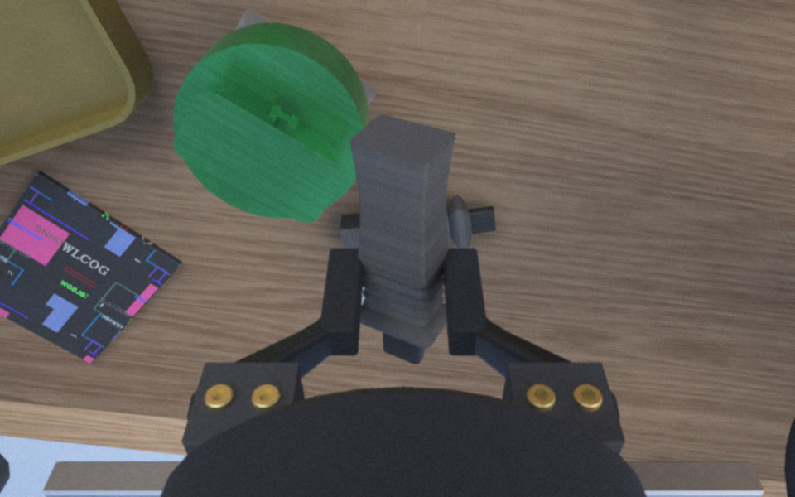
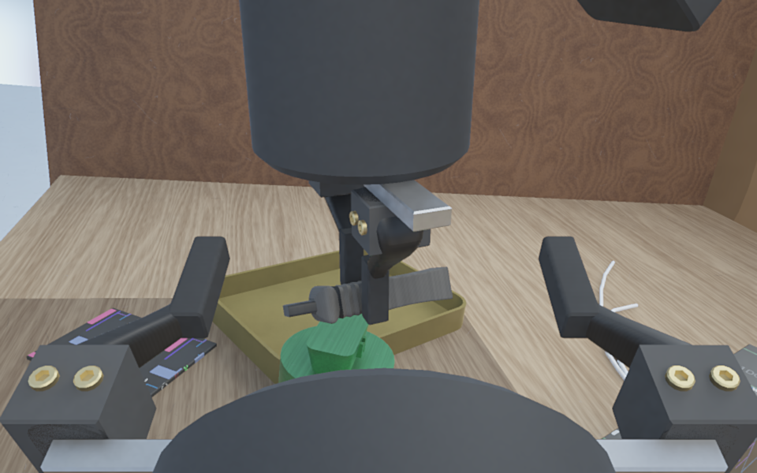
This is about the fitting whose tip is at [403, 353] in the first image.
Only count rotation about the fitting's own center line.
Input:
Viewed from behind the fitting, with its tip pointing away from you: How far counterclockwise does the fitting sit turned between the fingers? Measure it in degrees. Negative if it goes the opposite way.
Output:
-28
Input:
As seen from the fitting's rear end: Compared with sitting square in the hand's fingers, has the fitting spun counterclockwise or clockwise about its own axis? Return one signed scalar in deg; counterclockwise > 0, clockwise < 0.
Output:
-28
